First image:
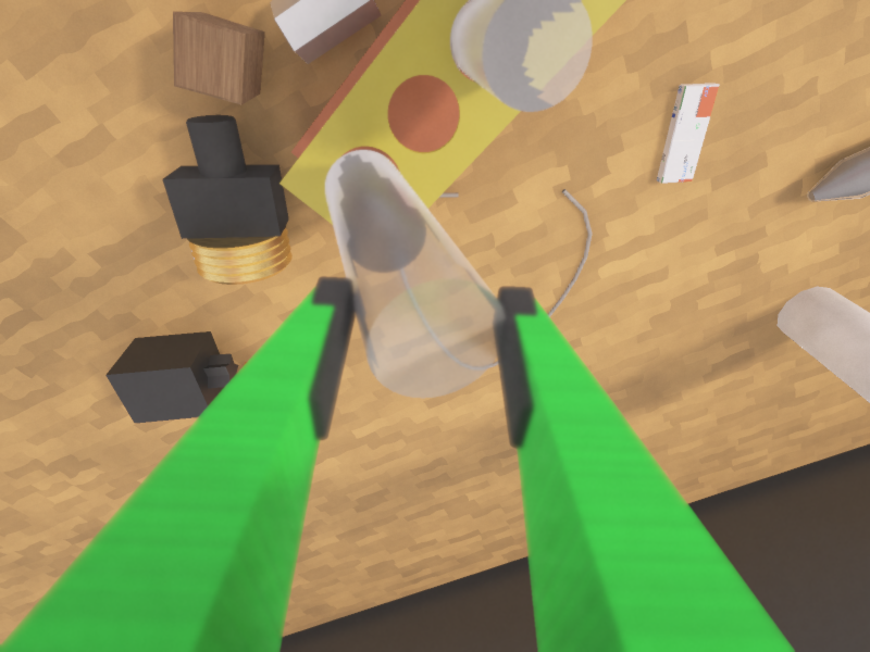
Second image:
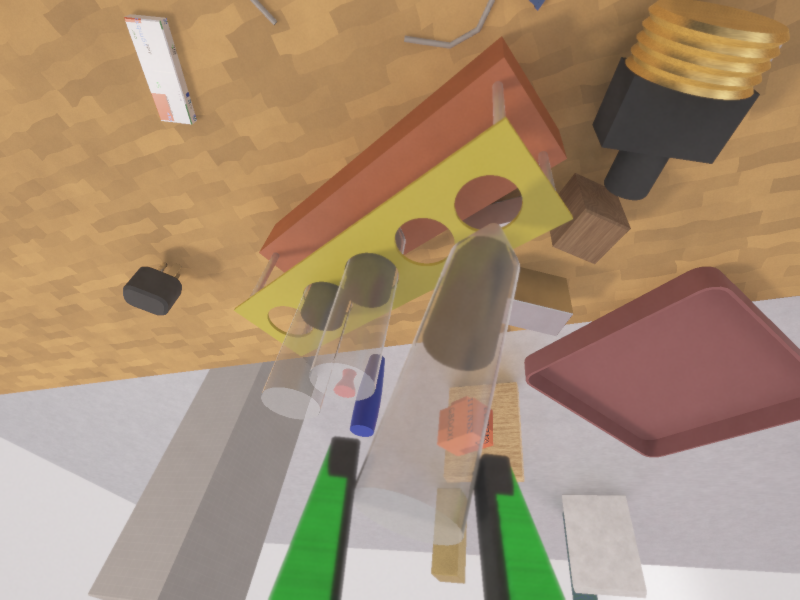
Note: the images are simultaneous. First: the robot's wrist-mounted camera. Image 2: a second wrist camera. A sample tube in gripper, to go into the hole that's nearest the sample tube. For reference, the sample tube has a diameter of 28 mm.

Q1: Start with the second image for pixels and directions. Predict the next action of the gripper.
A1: Swing the sample tube's tail end 11 deg right and 3 deg away from the camera, pivoting on its tip. Move the sample tube 2.4 mm left and 7.4 mm toward the camera. Then slide it straight in.
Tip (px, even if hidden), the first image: (355,171)
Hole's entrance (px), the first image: (367,181)
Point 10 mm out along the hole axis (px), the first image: (366,188)
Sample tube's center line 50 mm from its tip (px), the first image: (375,213)
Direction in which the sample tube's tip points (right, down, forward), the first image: [-0.27, -0.54, 0.80]
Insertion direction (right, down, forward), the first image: [-0.08, -0.56, 0.83]
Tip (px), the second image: (493,230)
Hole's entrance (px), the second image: (487,205)
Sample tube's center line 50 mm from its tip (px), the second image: (469,309)
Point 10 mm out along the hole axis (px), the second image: (488,219)
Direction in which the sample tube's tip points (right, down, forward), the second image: [0.32, -0.67, 0.67]
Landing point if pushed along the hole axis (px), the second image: (493,219)
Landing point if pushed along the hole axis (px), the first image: (356,166)
